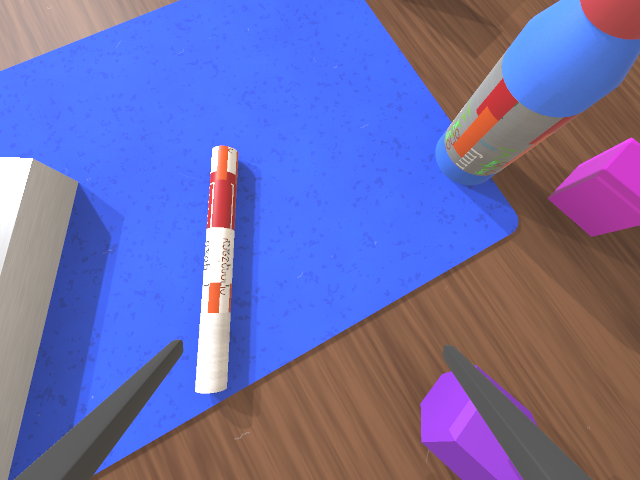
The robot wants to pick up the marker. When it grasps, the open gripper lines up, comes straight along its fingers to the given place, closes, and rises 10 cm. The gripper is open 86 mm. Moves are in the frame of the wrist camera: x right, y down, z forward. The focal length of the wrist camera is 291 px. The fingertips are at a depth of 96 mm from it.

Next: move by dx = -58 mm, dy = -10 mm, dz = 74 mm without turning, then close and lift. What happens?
It's held firmly, and lifts cleanly.
